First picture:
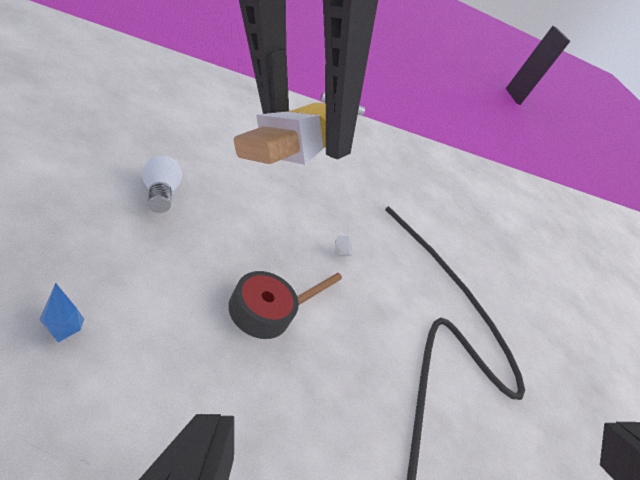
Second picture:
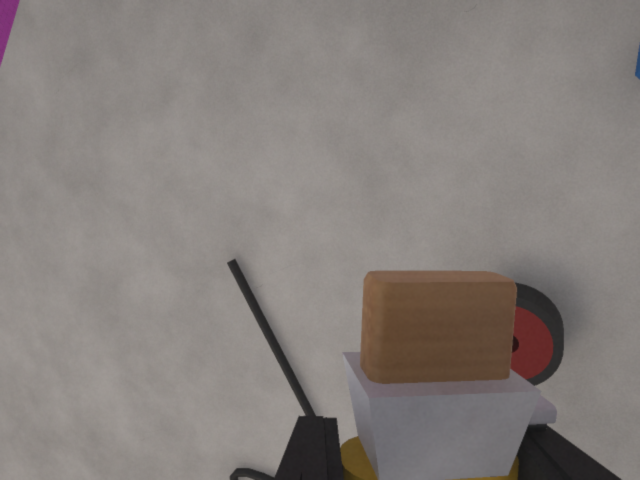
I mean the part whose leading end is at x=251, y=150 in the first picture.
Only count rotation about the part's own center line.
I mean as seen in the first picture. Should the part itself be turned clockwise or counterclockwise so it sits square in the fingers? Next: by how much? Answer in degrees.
Clockwise, 8°
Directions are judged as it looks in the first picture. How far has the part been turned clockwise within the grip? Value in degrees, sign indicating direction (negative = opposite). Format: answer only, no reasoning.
-8
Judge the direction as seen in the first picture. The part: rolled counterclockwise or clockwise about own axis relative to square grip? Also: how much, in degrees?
Counterclockwise, 8°
